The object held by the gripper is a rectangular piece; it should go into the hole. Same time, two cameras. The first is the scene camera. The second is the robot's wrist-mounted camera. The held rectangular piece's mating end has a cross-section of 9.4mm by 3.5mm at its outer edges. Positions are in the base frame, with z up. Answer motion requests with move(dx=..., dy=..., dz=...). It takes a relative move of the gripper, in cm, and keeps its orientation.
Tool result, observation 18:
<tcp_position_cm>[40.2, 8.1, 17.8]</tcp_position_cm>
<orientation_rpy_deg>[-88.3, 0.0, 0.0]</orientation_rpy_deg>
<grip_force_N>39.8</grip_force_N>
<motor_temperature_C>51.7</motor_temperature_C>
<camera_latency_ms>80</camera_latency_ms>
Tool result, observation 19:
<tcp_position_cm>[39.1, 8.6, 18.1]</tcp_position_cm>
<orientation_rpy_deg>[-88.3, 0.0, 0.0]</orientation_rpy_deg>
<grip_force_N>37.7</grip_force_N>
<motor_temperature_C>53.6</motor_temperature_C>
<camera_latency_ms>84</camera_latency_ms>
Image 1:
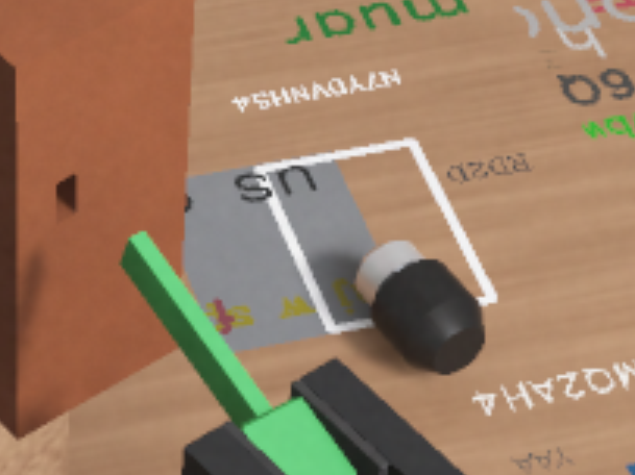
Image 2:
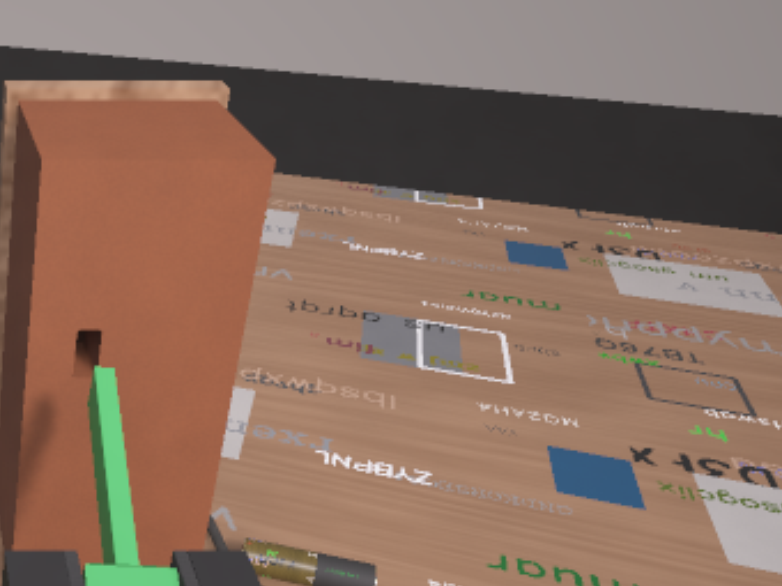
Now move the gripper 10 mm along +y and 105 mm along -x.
move(dx=-10.5, dy=1.0, dz=0.0)
